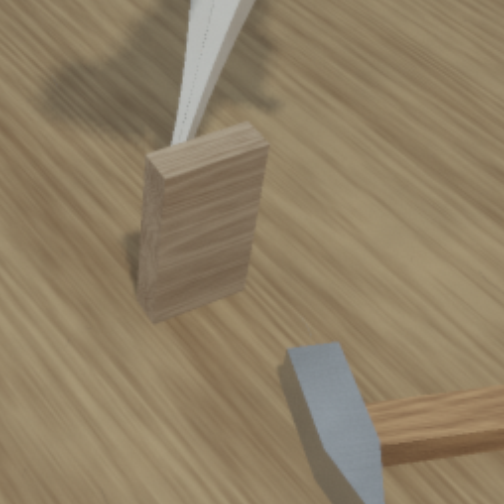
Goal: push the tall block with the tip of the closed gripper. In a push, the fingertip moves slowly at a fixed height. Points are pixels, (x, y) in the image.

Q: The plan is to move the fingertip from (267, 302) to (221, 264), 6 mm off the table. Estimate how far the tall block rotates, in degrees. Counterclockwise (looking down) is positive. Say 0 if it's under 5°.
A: 31
